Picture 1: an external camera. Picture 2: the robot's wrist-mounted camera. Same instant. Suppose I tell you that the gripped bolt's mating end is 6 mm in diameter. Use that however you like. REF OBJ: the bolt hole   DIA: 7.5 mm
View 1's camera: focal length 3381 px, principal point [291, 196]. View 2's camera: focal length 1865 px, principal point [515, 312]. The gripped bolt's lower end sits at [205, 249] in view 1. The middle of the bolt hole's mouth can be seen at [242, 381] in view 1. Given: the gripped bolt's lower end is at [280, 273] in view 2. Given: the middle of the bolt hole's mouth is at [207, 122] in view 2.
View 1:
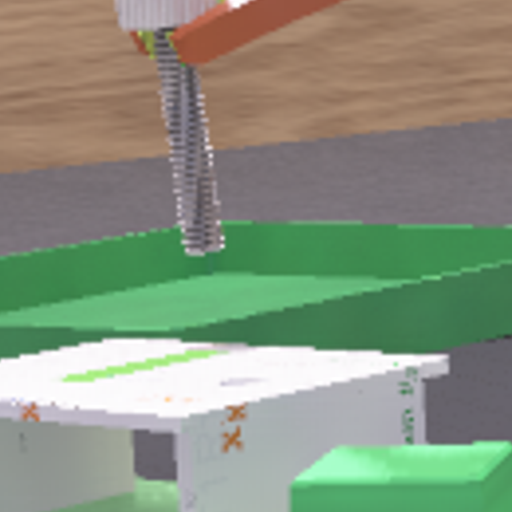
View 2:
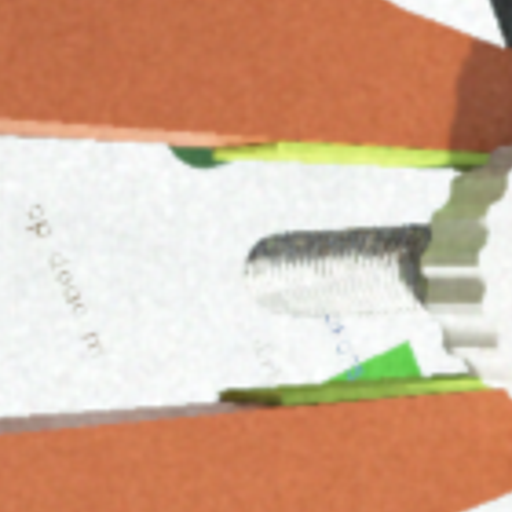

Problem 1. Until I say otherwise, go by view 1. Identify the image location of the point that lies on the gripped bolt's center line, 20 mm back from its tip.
[184, 112]

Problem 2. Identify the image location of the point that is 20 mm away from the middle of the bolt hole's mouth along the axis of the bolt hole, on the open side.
[232, 240]

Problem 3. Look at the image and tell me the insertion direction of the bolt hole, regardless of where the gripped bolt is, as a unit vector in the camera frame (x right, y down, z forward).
[0.07, 0.99, 0.09]

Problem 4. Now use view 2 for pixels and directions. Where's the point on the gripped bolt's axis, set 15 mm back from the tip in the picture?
[379, 272]

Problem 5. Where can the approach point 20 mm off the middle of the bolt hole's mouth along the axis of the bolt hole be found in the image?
[289, 119]

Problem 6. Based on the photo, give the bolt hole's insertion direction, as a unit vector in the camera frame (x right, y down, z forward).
[-0.43, -0.08, 0.90]

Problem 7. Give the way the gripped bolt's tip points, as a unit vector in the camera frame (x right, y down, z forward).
[-0.53, -0.01, 0.85]

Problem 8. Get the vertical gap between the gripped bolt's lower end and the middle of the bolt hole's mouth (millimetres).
18.0

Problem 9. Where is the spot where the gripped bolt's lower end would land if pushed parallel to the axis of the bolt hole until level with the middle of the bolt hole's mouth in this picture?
[207, 259]

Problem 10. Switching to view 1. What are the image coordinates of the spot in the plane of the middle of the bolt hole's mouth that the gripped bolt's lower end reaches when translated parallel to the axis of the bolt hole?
[214, 373]

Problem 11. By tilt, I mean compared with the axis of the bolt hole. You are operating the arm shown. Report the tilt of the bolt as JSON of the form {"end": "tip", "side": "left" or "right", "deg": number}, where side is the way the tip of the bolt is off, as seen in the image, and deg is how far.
{"end": "tip", "side": "right", "deg": 5}

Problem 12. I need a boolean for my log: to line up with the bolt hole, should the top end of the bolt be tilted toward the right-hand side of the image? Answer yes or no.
yes

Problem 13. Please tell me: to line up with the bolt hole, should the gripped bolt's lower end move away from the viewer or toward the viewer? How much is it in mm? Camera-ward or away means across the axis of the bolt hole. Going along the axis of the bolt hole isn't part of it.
10.0 mm toward

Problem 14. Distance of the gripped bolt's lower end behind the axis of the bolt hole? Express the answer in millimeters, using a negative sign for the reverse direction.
10.0
